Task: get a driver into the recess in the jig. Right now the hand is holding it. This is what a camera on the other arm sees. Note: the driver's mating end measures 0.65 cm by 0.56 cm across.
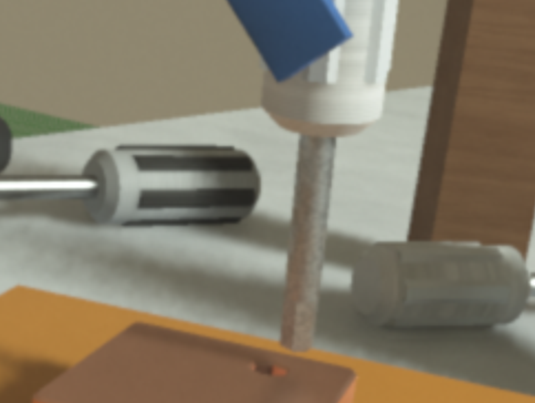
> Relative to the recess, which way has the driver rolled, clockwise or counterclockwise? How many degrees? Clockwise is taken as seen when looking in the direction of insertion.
Can't tell exactly from this view: probably between 9 deg clockwise and 21 deg counterclockwise. I'd look again from closer, or from another side.
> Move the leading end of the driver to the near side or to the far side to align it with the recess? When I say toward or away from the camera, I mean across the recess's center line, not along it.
near side
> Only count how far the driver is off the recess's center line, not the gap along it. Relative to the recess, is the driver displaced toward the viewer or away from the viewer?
Away from the viewer
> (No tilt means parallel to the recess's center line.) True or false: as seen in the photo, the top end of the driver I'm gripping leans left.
True
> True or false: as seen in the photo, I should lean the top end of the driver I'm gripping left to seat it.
False
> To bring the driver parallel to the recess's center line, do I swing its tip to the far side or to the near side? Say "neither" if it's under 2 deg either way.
near side
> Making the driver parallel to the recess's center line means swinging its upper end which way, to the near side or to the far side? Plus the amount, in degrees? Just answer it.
far side, 5 deg
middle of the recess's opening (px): x=268, y=367
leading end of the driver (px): x=296, y=346
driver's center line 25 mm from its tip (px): x=309, y=217
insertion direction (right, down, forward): [-0.12, 0.95, 0.29]
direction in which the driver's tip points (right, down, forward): [-0.07, 0.93, 0.37]
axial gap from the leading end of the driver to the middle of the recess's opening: 4.0 mm
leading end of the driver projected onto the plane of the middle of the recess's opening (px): x=293, y=366
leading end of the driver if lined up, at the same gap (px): x=271, y=347
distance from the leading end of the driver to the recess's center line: 5.1 mm
